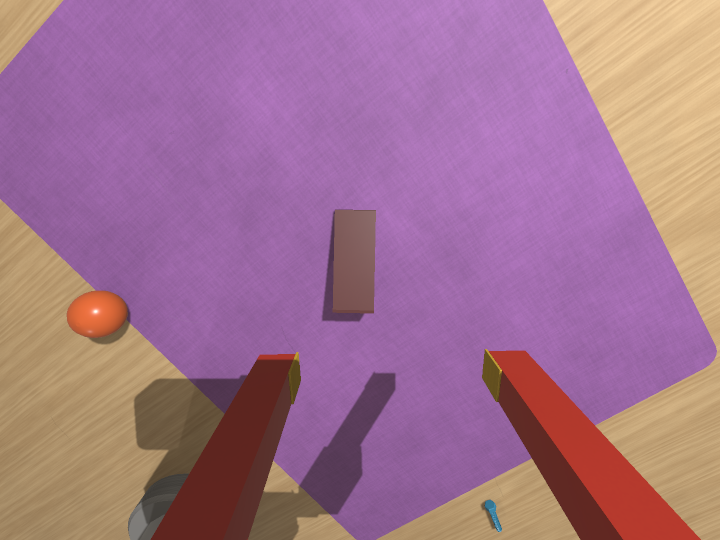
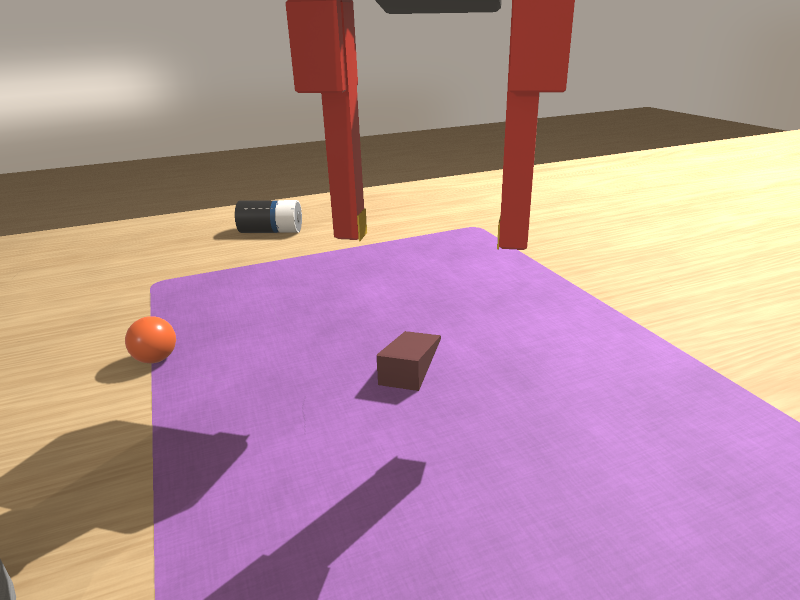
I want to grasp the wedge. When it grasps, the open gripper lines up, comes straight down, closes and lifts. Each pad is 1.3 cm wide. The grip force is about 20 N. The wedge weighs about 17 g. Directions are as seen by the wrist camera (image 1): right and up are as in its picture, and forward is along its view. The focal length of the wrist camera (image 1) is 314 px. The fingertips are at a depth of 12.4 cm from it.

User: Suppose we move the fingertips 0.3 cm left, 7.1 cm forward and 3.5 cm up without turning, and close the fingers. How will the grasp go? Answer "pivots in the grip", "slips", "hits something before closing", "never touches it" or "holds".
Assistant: holds
